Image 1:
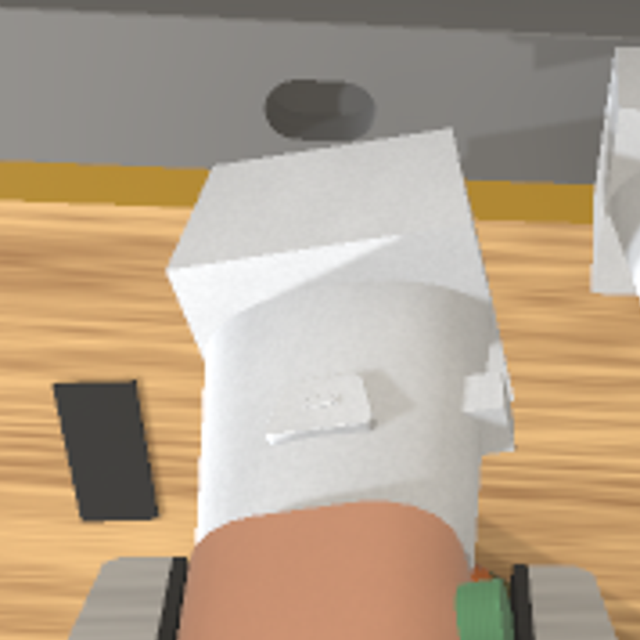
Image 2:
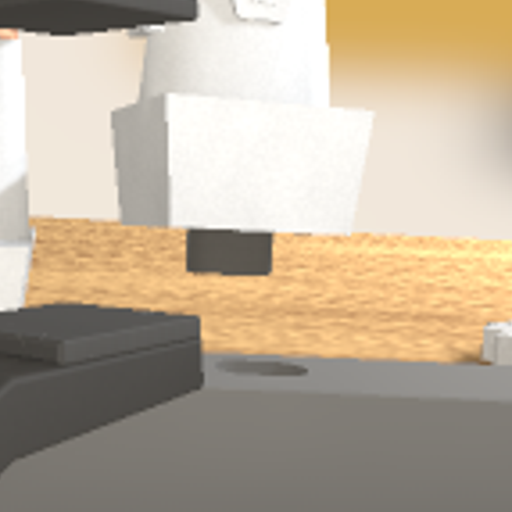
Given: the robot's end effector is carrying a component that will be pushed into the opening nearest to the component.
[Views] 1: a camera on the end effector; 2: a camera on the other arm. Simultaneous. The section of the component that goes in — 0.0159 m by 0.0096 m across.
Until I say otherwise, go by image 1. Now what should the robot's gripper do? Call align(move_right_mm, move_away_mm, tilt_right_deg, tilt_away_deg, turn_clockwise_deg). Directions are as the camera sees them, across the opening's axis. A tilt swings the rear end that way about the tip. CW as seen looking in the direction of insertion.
align(-6.4, -1.9, 0, -6, 15)
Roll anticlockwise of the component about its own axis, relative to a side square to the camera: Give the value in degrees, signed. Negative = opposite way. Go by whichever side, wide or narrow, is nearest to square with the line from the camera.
16
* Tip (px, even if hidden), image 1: [357, 185]
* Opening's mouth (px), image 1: [320, 111]
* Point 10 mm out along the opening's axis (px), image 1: [316, 147]
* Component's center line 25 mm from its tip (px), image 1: [349, 312]
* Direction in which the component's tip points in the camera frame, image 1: [-0.03, -0.58, 0.82]
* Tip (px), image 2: [228, 274]
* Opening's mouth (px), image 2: [260, 368]
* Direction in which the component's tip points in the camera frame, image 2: [-0.05, 1.00, -0.05]
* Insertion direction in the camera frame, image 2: [-0.05, 1.00, 0.05]
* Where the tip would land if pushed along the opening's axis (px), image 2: [223, 363]
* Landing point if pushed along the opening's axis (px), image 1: [360, 124]
